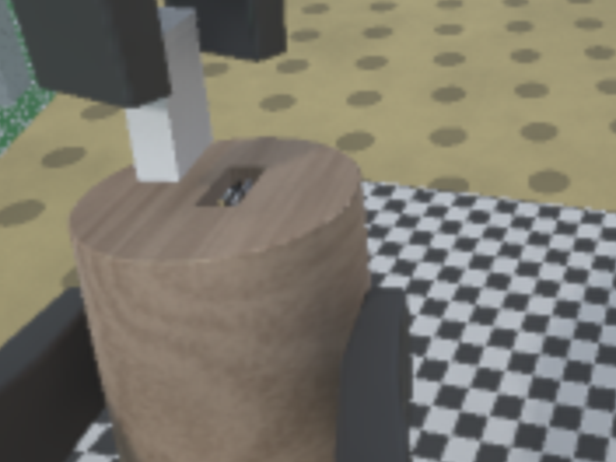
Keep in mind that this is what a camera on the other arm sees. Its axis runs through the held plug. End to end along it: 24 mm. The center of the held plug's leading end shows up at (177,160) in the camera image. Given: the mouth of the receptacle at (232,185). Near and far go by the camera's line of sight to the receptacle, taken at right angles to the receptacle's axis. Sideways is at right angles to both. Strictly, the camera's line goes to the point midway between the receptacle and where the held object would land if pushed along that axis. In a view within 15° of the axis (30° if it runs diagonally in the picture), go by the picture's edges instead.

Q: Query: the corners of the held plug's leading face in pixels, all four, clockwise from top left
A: (176,141), (213,141), (179,182), (138,182)

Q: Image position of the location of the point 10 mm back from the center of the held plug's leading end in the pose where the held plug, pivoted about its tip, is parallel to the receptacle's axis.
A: (168,105)

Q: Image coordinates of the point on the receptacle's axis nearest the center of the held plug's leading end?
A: (228,160)

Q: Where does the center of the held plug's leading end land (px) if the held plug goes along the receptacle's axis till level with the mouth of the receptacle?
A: (181,186)

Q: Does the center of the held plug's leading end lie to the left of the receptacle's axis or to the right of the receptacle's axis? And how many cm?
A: Left, 0.79 cm

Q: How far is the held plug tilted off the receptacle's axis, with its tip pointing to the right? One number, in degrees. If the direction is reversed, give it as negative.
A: 0

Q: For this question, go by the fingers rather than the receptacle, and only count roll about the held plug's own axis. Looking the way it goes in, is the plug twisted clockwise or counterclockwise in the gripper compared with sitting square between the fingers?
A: It's twisted counterclockwise in the gripper.

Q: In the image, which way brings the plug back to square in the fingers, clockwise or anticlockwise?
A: clockwise

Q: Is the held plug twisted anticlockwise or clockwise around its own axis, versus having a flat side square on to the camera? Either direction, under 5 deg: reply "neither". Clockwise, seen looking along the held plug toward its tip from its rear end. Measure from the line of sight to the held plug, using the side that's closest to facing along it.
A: Clockwise

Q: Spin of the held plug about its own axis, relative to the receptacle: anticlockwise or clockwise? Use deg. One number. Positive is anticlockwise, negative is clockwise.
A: 1

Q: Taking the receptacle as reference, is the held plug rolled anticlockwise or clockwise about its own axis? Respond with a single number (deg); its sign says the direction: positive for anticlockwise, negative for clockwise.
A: 1

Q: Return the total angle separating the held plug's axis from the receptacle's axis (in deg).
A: 3 deg
